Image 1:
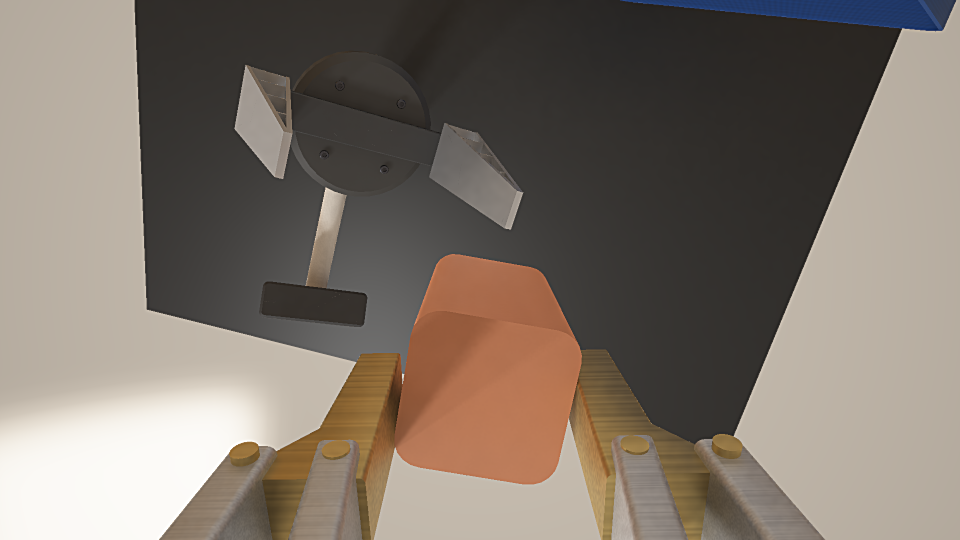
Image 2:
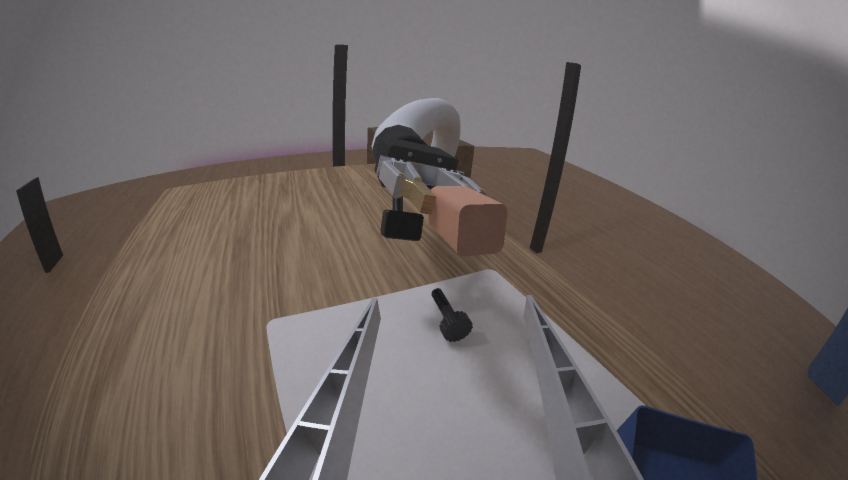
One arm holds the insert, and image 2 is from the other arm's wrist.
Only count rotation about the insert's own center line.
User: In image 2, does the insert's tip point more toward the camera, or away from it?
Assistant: Toward

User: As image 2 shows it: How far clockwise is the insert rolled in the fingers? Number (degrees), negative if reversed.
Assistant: -11
